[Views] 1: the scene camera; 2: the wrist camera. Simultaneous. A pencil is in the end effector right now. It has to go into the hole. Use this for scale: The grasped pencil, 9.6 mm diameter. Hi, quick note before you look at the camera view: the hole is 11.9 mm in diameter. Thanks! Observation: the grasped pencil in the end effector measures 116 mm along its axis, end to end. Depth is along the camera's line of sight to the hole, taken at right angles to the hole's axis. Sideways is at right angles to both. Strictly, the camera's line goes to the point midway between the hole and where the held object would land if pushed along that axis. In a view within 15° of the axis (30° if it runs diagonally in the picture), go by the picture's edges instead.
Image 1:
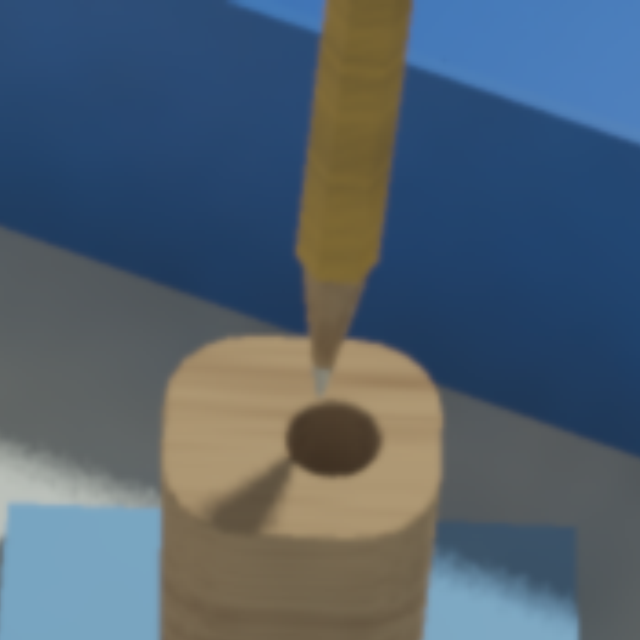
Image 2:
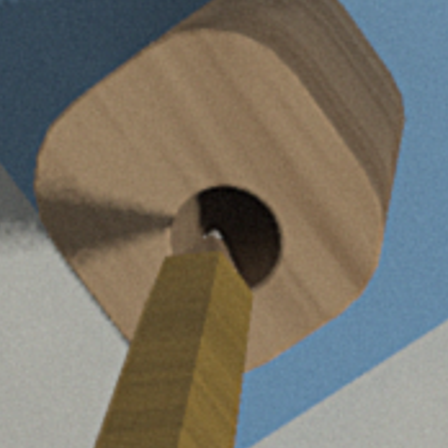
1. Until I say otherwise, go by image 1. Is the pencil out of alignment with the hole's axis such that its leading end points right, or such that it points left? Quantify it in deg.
3 degrees left

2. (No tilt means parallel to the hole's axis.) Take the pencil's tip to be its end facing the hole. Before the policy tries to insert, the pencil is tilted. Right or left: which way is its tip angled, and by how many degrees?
Left, 3 degrees

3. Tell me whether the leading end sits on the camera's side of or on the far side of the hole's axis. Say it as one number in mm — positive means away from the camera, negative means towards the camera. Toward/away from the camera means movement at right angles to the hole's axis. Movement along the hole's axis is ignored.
1.3

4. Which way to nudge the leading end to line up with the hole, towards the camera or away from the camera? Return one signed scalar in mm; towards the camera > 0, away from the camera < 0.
1.3

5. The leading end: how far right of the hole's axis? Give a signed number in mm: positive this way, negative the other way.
-2.0

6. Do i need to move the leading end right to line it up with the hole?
Yes

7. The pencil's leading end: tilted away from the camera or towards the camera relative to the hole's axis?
Towards

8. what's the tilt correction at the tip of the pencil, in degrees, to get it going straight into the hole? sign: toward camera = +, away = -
-5°
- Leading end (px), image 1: [319, 394]
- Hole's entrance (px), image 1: [332, 438]
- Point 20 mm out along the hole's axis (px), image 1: [340, 328]
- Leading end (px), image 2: [214, 235]
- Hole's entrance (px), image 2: [224, 241]
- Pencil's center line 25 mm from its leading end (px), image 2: [196, 309]
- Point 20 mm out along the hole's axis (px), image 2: [193, 297]
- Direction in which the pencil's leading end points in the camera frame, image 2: [0.05, -0.26, 0.96]
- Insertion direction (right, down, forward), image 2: [0.14, -0.27, 0.95]
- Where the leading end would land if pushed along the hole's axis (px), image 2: [223, 219]
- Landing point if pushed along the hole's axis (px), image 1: [317, 429]
